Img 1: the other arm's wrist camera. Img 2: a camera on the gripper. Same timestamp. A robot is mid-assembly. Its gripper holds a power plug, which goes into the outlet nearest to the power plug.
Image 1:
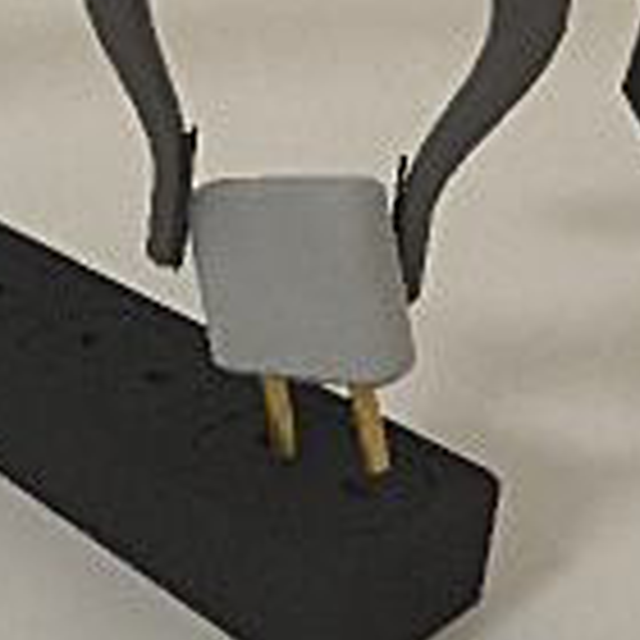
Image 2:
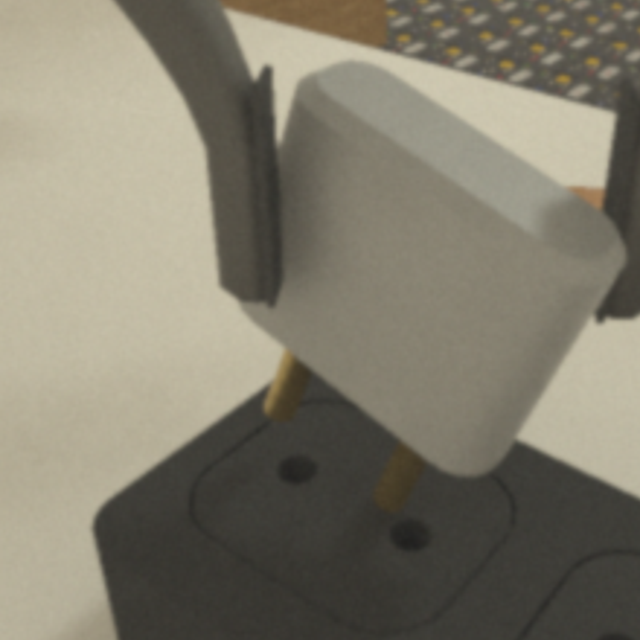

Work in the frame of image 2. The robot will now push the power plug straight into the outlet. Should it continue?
No. Swing the power plug's rear end 16° to the left and 9° away from the viewer, pivoting on its tip. Twist it 3° clockwise, as seen from its rear end. Move the power plug 0.0024 m to the right and 0.0048 m toward the viewer. Then guide it straight in.

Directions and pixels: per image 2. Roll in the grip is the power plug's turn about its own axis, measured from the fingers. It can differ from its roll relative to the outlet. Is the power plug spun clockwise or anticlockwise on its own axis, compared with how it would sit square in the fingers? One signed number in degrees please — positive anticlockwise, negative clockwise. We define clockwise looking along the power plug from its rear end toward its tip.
-32
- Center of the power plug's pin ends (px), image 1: [330, 462]
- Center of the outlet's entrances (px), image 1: [312, 463]
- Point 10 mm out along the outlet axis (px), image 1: [319, 413]
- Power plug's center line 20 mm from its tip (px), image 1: [309, 351]
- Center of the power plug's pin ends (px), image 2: [332, 455]
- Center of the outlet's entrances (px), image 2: [352, 500]
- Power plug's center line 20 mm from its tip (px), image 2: [377, 353]
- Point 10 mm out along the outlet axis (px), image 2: [351, 443]
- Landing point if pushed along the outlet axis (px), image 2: [333, 475]
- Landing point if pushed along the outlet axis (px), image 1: [328, 480]

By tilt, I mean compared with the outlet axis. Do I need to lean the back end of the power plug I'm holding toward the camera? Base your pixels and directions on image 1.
Yes.

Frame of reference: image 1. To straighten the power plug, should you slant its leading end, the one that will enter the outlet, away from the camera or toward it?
away
